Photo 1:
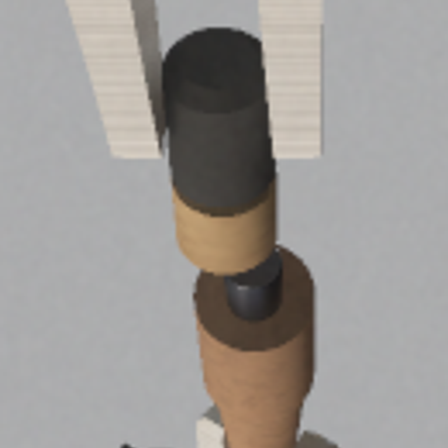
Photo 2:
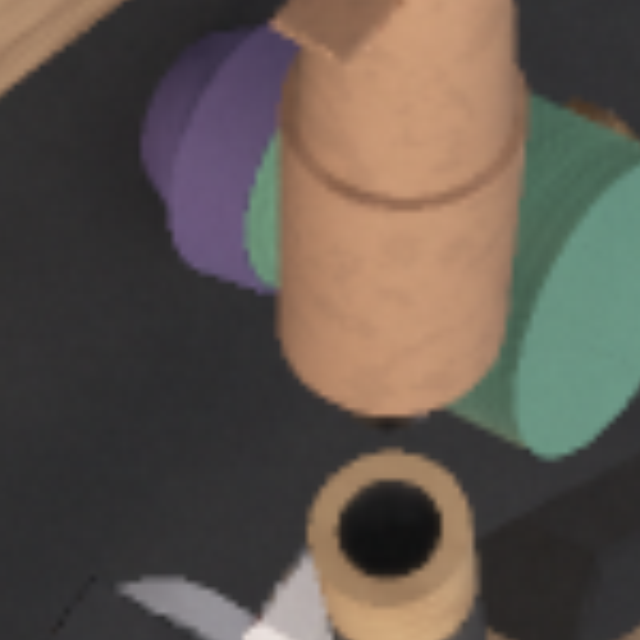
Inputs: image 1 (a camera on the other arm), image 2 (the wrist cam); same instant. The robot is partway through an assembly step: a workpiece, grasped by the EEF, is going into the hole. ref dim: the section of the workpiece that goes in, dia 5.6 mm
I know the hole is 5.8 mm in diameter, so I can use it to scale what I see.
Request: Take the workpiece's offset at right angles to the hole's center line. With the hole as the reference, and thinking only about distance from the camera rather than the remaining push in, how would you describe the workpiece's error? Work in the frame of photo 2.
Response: Further from the camera than the target

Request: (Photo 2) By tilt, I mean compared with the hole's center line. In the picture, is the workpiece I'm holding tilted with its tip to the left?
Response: Yes

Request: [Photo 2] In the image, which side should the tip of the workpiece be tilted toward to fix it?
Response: Right

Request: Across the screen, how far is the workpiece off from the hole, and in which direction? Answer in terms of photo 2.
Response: 1.3 mm to the right

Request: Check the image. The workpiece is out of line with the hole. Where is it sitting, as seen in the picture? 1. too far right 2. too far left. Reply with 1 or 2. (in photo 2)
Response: 1

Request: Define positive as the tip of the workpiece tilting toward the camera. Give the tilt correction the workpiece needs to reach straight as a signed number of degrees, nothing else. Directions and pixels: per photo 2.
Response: -7
